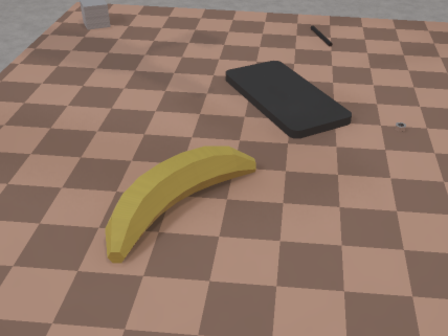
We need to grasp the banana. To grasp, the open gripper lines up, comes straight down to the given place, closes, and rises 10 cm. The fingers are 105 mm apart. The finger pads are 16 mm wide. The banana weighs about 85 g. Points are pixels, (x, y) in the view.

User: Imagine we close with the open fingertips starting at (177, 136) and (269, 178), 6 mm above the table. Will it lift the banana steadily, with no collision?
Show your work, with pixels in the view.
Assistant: Way in: clear.
The fingers overlap it by 18 mm from their tips.
Width at the pads: 28 mm
Once gripped, the pads press on it about 10° from head-on.
Weight: about 85 g
Center of mass: (173, 187), 64 mm horizontally from the middle of where it's gripped
The pads can hold that.
Answer: Yes
